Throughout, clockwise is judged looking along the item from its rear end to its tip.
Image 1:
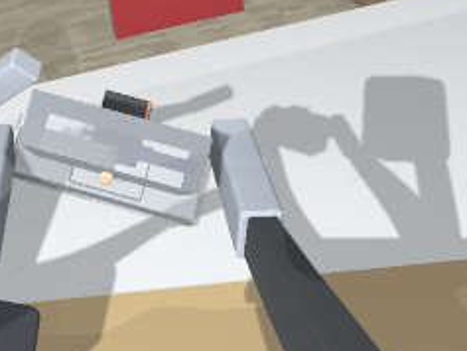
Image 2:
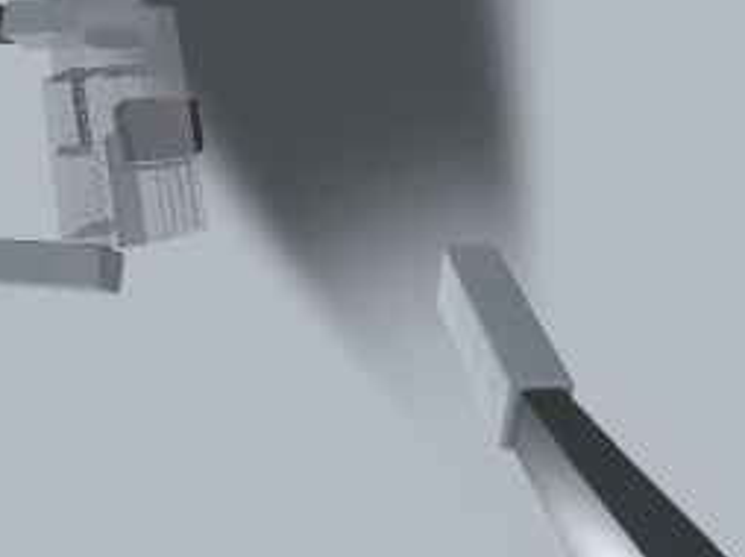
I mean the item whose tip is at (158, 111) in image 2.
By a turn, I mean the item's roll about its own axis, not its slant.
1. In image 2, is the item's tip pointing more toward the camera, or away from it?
toward
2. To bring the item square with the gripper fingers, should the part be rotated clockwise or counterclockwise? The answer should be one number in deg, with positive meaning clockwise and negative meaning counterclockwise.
-17
